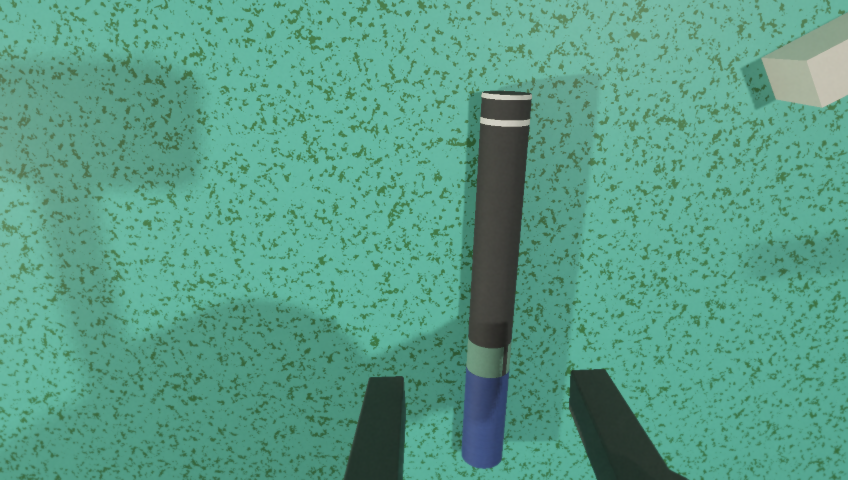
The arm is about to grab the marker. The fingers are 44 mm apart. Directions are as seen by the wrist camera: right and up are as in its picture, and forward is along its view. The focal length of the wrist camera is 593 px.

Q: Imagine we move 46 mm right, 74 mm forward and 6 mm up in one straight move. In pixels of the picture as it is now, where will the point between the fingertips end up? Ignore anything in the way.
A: (584, 328)

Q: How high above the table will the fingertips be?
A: -5 mm

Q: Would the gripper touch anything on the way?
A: Yes.

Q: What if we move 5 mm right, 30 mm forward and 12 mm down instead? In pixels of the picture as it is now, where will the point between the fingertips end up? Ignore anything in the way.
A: (493, 407)

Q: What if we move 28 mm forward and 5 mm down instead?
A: (477, 387)

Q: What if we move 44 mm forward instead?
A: (472, 359)

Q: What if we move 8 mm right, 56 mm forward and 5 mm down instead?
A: (494, 368)
